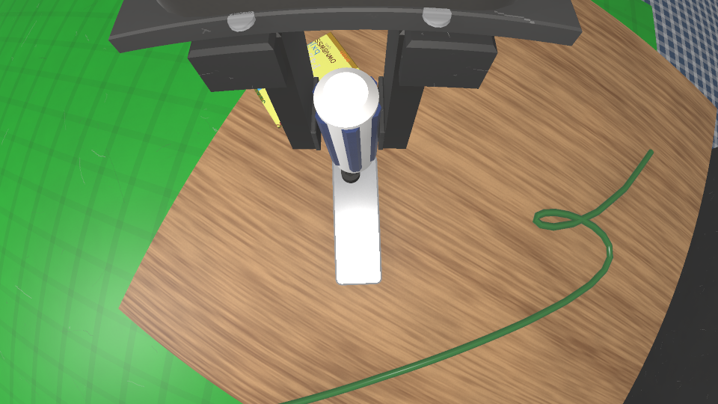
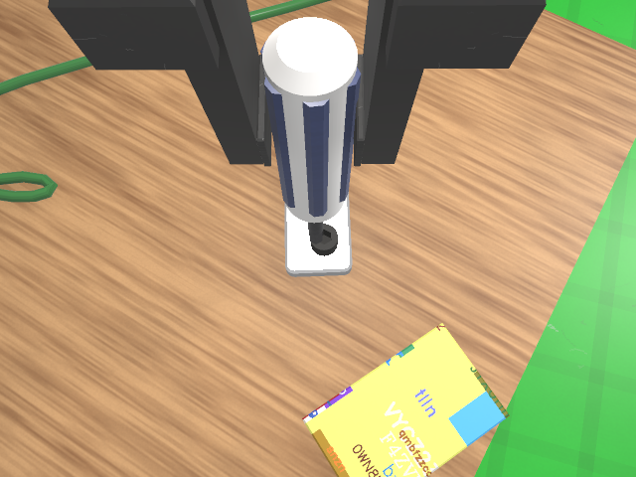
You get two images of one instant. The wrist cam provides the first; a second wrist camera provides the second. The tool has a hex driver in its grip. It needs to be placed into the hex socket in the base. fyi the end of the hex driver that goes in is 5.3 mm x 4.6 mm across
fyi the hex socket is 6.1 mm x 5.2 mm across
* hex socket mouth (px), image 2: [323, 236]
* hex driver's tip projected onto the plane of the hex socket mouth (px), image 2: [316, 238]
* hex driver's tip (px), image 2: [316, 237]
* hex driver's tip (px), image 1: [355, 170]
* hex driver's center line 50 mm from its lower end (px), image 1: [352, 145]
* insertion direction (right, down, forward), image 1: [0.00, 0.14, 0.99]
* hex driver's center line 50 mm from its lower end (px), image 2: [314, 176]
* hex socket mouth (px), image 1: [350, 171]
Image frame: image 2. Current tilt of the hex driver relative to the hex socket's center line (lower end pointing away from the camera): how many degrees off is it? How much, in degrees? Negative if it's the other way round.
-1
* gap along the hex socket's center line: 0 mm
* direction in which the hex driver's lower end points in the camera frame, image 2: [-0.01, 0.34, 0.94]
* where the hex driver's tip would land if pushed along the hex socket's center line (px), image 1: [355, 170]
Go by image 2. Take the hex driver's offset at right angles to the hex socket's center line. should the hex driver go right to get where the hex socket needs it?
yes
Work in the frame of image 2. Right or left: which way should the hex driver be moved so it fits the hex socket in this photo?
right
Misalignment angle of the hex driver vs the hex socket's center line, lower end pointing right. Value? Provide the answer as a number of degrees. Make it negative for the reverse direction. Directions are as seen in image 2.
-1
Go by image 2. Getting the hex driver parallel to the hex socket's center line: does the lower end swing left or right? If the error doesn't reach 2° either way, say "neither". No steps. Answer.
neither
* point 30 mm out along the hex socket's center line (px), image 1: [348, 156]
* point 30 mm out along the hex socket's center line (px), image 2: [322, 205]
